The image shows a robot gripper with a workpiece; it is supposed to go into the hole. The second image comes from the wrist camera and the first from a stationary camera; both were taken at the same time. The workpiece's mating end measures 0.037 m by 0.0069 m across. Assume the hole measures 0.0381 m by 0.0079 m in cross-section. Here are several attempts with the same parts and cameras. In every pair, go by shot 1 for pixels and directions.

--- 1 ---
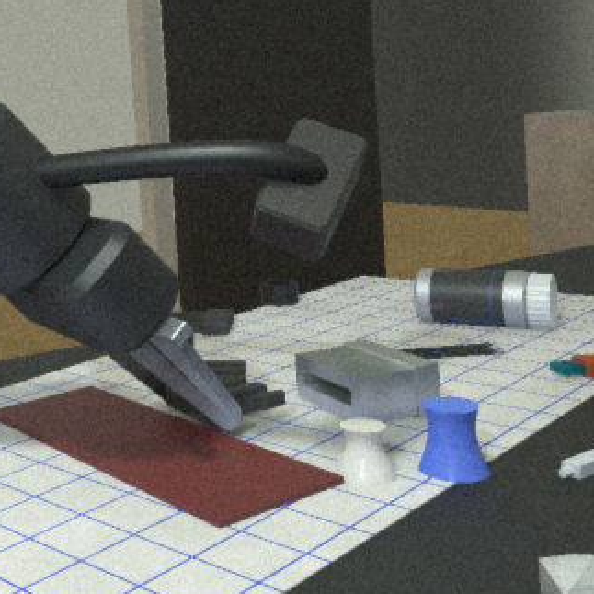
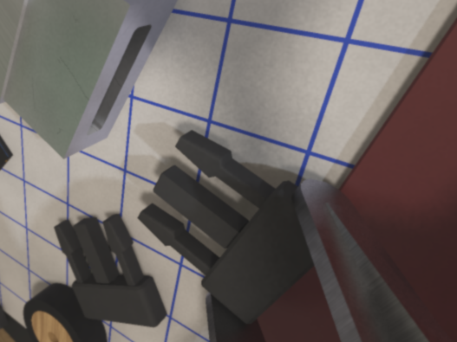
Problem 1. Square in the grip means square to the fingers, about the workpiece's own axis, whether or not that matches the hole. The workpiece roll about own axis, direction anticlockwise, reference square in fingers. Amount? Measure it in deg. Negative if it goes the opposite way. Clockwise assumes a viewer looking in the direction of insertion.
0
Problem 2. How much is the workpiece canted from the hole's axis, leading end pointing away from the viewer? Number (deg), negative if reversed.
5
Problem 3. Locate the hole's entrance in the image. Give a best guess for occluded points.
[326, 387]
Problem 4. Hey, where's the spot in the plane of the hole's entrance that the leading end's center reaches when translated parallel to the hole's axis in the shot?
[310, 381]

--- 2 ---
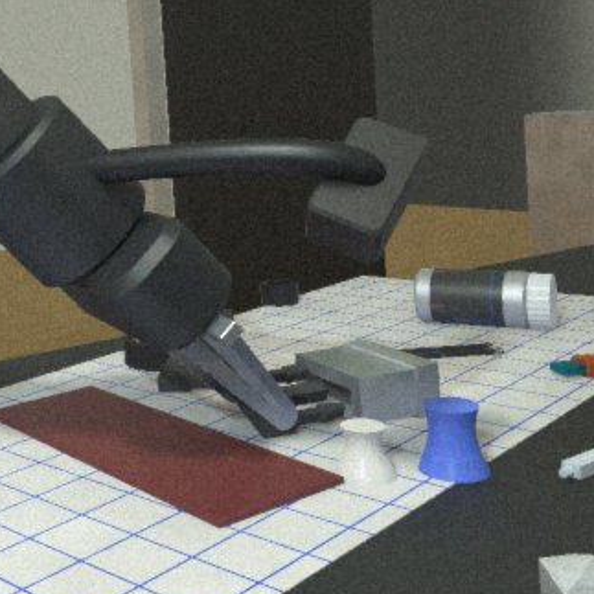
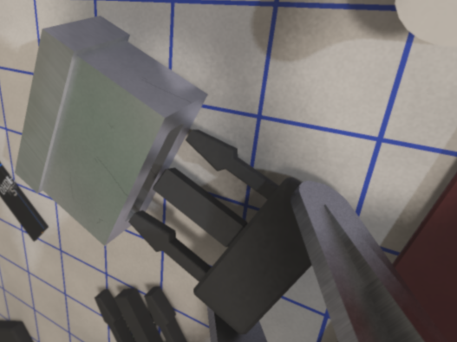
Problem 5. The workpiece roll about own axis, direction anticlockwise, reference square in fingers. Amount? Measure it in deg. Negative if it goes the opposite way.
-23
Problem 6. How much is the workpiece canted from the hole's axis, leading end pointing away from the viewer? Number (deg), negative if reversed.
0
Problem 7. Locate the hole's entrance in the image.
[326, 387]
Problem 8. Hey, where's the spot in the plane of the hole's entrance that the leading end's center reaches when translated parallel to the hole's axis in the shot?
[329, 389]
